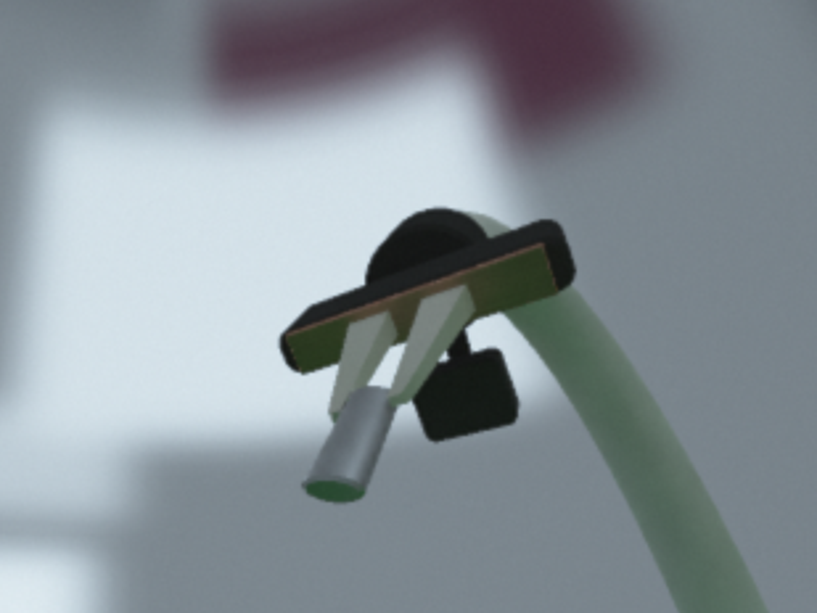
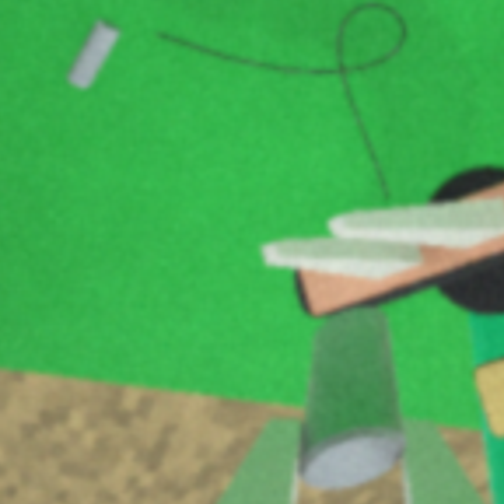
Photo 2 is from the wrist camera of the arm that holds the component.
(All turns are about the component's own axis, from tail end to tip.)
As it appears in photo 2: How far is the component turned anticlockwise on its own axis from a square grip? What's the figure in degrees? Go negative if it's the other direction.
+19
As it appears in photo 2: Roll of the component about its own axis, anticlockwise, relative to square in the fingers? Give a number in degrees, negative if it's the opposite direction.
+19
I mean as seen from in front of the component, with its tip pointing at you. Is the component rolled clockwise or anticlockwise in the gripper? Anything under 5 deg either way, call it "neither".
Clockwise
